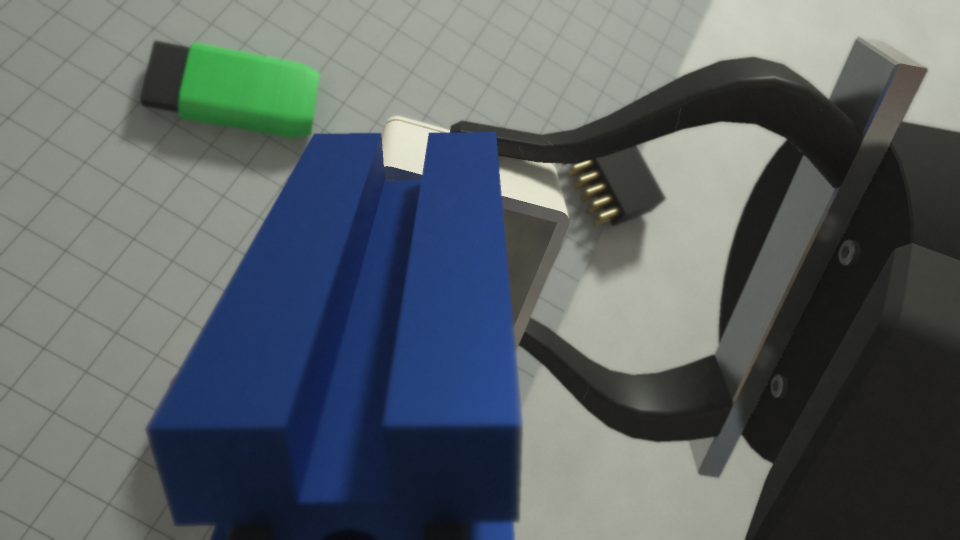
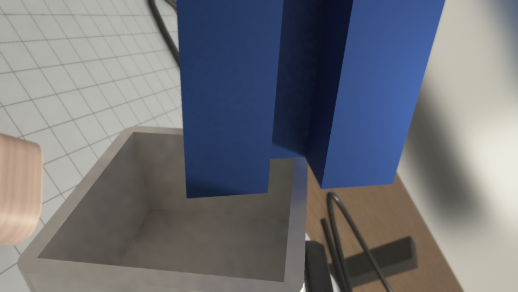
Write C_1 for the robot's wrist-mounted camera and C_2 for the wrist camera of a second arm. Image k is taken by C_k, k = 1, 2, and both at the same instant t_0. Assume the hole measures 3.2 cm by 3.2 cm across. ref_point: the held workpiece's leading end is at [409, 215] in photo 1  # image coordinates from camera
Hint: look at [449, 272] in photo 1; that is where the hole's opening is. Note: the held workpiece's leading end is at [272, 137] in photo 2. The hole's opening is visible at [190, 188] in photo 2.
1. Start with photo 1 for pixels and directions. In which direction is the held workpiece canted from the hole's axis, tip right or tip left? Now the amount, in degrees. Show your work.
Tip at [409, 215]
50 mm back along its center line: [377, 400]
If it were straight, that would be at [386, 421]
The difference has a component of 9.3 px left
At about 8.64 px/mm, that's 9.3 / 8.64 = 1.1 mm
Its back end leans asin(1.1 / 50) = 1° that way, so its tip points right
Final answer: right, 1 degree

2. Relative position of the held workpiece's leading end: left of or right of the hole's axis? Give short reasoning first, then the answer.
Tip at [409, 215], hole at [449, 272]
Gap along the axis ≈ 3.9 mm
Pushed straight in, it lands at [411, 204]
Its miss has a component of 42.5 px left
Scale that way ≈ 5.41 px/mm
Offset = 42.5 / 5.41 = 7.9 mm
Final answer: left

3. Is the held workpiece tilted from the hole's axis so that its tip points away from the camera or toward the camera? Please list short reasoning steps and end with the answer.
If it were straight, the held workpiece would be seen about 29° from end-on
It's seen about 26° from end-on
Its back end leans 29 - 26 = 3° toward the camera, so its tip points away from the camera
Final answer: away

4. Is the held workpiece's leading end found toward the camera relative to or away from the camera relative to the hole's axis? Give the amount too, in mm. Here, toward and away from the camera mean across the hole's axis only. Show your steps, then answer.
Photo 1: tip at [409, 215], hole at [449, 272]
Photo 2: tip at [272, 137], hole at [190, 188]
Let g be the gap along the axis, d the offset away from photo 1's camera, and s the offset to the right in photo 1
s ≈ -7.9 mm
In photo 1 it looks -9.9 mm out along the axis: 0.55 g + 0.83 d + 0.04 s = -9.9
In photo 2 it looks 6.7 mm out along the axis: 0.78 g + 0.09 d - 0.61 s = 6.7
Solving: g = 4.1 mm, d = -14.2 mm
Final answer: toward, 14.2 mm

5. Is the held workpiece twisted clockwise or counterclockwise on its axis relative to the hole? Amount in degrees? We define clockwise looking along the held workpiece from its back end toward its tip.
counterclockwise, 17 degrees

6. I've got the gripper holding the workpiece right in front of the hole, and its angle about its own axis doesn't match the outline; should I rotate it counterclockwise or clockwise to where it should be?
Rotate it 17° clockwise.
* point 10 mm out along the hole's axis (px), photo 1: [449, 303]
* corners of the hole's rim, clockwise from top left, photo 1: [386, 178], [557, 222], [503, 352], [349, 318]
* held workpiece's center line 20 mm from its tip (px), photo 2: [282, 19]
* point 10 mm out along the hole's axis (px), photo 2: [183, 134]
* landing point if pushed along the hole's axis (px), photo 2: [272, 156]

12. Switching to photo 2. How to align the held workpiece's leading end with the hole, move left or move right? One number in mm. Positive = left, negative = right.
14.0

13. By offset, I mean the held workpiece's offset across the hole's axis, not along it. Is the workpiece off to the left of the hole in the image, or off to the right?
It's off to the right.

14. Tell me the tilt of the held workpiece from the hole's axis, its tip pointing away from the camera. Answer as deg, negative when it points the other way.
-1
